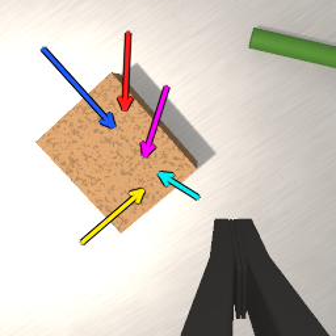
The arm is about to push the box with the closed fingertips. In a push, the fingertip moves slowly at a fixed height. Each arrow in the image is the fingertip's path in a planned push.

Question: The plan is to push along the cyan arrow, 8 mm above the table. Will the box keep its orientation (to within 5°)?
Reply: Yes
